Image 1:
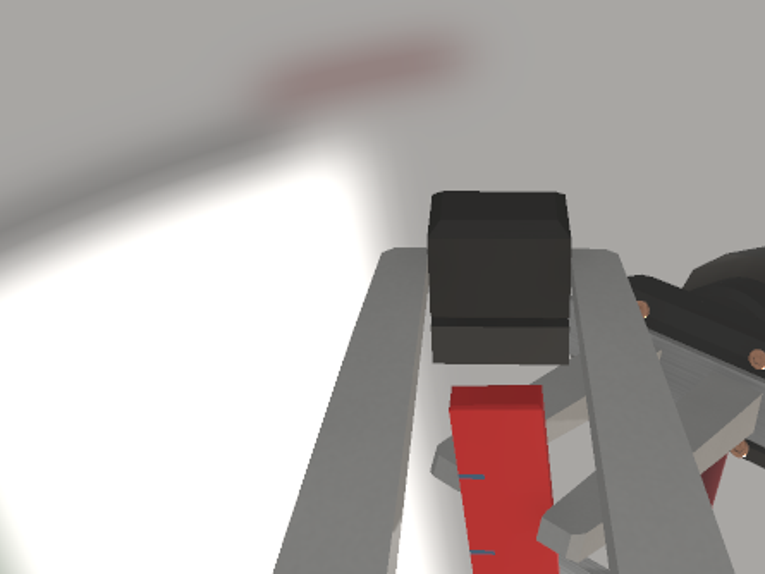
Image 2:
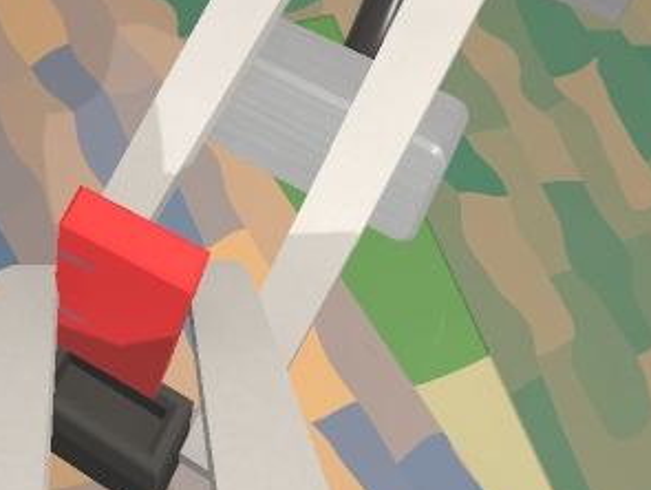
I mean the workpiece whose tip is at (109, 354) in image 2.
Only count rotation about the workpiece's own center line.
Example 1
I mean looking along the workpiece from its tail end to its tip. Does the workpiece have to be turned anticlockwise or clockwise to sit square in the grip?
Anticlockwise
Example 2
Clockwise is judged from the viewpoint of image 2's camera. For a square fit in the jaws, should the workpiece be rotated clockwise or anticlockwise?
Anticlockwise
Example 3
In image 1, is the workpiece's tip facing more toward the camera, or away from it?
Toward
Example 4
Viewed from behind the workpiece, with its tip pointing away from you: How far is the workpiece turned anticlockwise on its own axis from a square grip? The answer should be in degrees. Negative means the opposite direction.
-28
